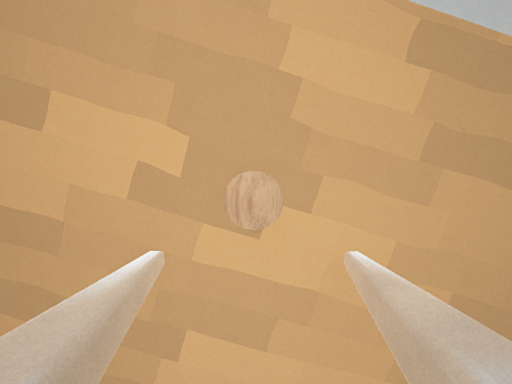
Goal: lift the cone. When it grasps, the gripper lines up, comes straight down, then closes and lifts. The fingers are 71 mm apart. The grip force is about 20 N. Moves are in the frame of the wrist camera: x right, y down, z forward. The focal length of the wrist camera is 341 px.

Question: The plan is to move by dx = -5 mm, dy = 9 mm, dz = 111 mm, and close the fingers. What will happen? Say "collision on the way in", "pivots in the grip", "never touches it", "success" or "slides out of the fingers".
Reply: never touches it
